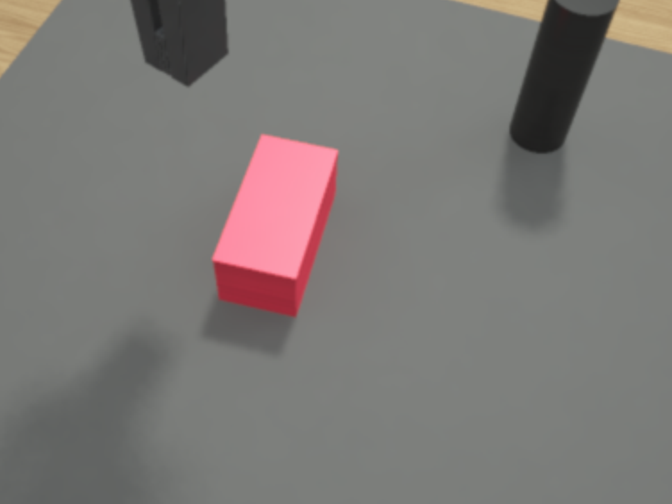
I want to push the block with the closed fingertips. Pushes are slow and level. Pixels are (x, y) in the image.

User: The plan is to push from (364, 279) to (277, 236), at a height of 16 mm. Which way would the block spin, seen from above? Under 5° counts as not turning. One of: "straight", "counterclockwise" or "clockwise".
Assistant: clockwise
